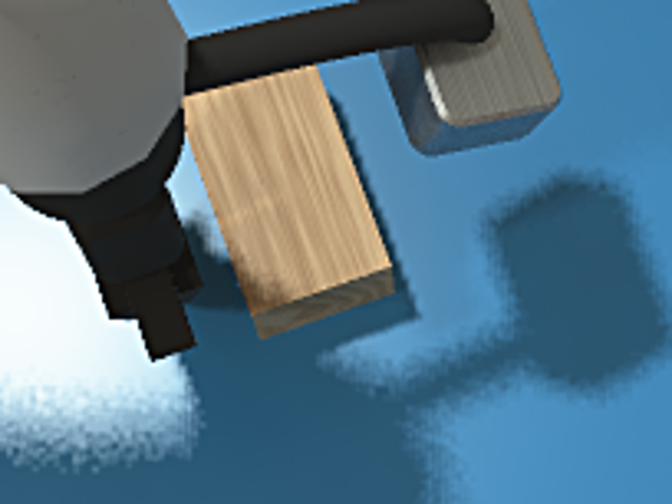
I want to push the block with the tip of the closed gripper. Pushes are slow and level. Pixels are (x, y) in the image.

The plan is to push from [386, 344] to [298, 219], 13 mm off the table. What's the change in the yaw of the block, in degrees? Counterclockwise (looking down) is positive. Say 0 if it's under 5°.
0

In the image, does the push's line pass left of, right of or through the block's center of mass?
Through it

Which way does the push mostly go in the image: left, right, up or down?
up
